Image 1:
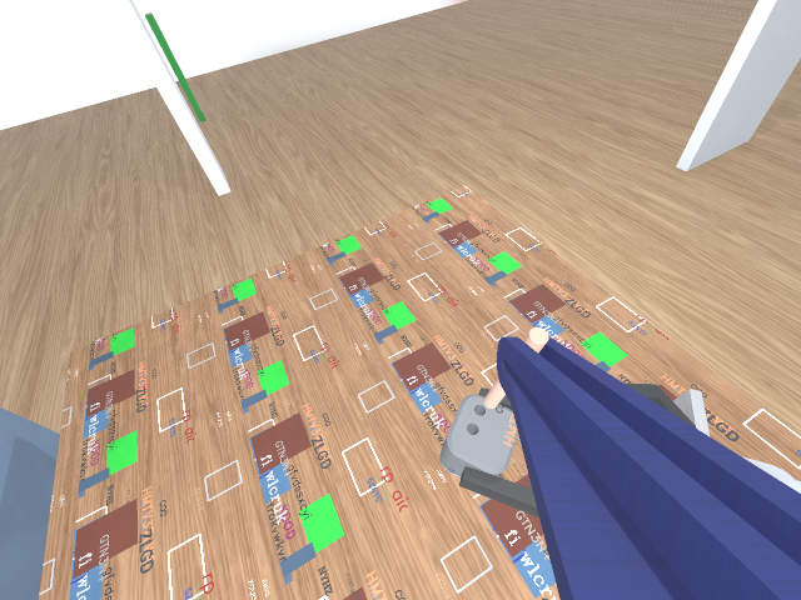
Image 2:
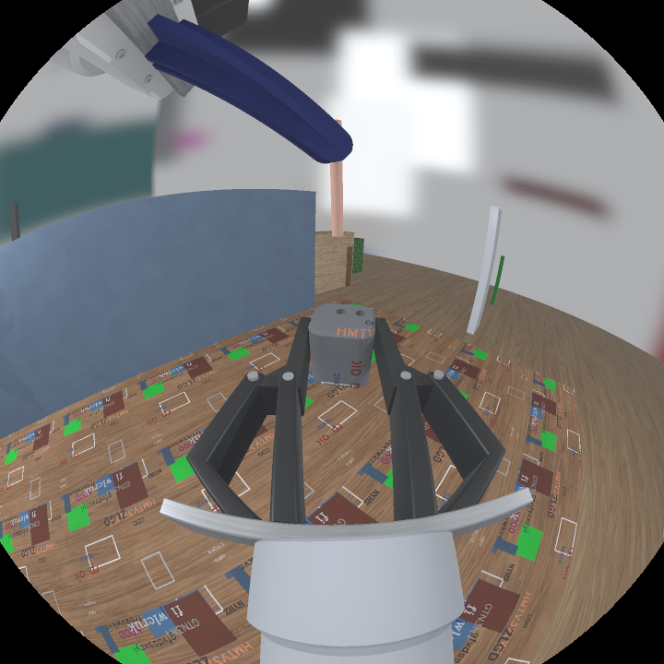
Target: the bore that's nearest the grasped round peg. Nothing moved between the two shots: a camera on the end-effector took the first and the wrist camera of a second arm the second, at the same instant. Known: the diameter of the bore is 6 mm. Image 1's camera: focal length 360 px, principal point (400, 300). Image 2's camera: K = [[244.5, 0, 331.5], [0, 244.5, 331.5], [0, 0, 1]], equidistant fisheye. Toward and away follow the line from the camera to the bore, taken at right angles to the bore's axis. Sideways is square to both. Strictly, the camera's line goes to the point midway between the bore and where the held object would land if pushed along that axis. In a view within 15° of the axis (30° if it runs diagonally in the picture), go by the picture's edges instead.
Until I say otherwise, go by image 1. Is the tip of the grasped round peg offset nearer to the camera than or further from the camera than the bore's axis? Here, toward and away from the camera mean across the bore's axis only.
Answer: Nearer
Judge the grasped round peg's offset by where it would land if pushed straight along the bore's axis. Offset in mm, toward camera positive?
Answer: 2 mm
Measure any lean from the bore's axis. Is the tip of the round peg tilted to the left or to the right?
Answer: The tip is tilted to the left.
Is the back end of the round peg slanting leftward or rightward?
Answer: It slants rightward.
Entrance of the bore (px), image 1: (472, 429)
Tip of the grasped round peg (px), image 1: (490, 402)
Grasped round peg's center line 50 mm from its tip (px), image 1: (531, 346)
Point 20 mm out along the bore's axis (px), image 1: (479, 416)
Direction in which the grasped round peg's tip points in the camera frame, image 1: [-0.04, 0.57, 0.82]
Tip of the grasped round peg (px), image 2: (337, 235)
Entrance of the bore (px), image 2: (341, 311)
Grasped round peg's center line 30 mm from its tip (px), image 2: (336, 175)
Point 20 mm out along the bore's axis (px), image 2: (341, 279)
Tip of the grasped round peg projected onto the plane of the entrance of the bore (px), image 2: (337, 311)
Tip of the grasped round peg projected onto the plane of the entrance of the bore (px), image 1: (472, 433)
